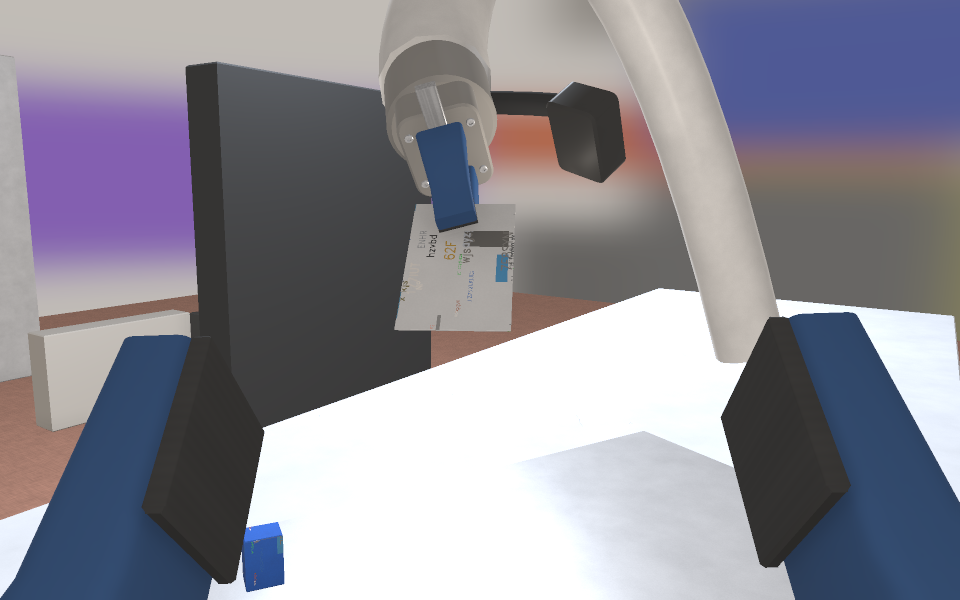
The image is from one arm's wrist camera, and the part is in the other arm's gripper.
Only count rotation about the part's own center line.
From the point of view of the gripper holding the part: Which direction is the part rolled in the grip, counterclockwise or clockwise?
counterclockwise

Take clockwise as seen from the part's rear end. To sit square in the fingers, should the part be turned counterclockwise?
no
